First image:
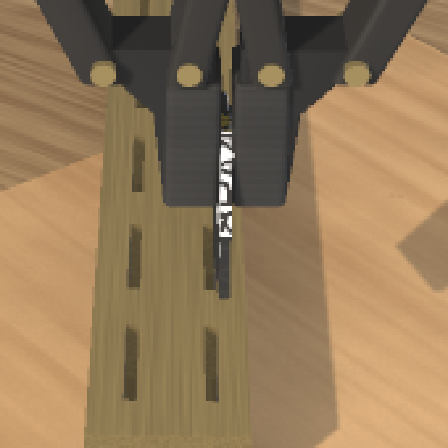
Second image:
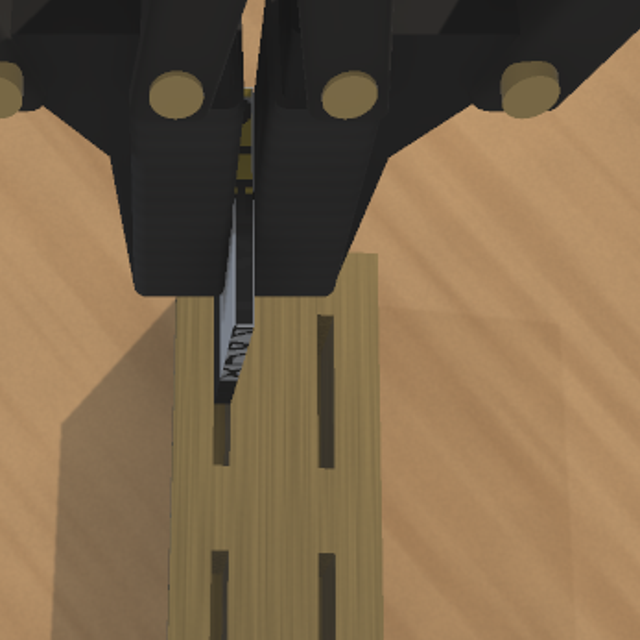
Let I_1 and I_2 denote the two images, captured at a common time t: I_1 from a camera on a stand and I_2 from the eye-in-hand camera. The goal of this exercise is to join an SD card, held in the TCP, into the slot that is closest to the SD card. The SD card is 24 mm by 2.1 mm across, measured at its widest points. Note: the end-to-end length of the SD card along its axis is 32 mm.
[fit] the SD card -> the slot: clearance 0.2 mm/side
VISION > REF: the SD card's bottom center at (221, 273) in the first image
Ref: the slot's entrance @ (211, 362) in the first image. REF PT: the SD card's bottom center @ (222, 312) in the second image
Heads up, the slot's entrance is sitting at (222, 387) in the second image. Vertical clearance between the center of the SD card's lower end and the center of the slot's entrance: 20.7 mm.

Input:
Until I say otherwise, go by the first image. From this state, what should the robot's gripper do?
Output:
Tilt the SD card's tail end 11° toward the camera, pivoting on its bottom. Shift the SD card 1.5 mm left and 0.7 mm away from the camera. Then guide it straight in.
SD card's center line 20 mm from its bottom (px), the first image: (223, 172)
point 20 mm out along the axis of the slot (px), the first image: (213, 274)
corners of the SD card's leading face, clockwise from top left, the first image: (213, 249), (223, 249), (230, 299), (218, 299)
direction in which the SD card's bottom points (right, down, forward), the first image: [-0.01, 0.97, 0.25]
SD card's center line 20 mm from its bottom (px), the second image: (234, 252)
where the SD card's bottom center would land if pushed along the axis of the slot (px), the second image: (212, 383)
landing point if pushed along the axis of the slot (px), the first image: (218, 364)
